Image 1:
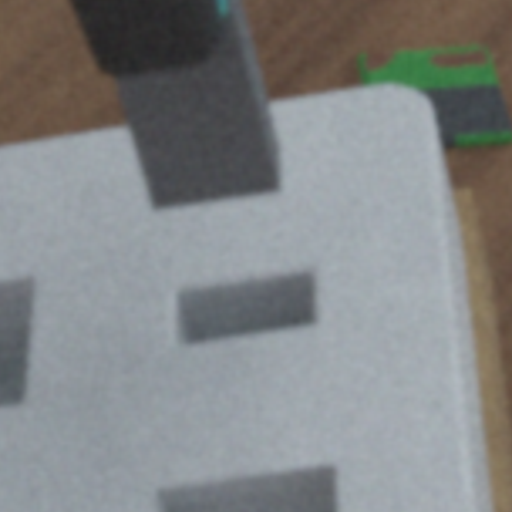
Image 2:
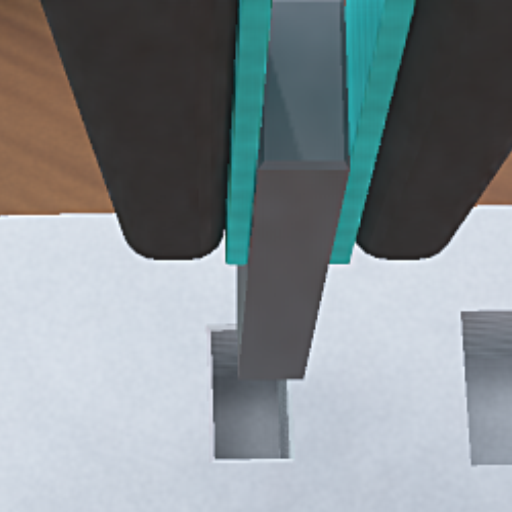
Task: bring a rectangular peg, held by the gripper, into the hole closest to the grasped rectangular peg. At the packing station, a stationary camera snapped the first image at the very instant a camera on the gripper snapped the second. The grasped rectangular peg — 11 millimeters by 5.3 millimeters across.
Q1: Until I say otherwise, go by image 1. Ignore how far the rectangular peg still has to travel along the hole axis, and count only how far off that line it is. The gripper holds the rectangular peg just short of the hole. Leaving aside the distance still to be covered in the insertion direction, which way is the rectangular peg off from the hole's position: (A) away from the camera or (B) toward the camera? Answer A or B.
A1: B

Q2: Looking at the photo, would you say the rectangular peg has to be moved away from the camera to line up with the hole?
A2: Yes

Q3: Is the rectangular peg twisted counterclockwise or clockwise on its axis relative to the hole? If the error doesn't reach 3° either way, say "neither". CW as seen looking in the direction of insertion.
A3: neither

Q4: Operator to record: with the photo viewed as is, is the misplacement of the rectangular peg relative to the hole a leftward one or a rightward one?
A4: Rightward

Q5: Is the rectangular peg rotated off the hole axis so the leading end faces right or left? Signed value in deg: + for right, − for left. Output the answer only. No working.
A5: 0
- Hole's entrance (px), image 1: (243, 304)
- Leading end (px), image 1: (218, 183)
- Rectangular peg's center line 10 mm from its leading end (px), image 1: (192, 91)
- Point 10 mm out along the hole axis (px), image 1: (219, 218)
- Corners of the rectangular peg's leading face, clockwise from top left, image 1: (156, 171), (281, 153), (281, 194), (153, 213)
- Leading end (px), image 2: (269, 317)
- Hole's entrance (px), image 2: (250, 392)
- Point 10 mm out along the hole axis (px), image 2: (255, 350)
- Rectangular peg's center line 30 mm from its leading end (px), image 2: (297, 118)
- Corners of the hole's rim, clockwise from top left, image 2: (210, 328), (285, 327), (290, 456), (214, 458)
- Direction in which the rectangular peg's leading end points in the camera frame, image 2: [-0.01, 0.19, 0.98]
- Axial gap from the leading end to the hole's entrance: 14.7 mm
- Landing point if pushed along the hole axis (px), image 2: (260, 382)
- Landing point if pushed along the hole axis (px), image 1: (254, 310)

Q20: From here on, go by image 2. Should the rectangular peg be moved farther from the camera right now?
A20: No
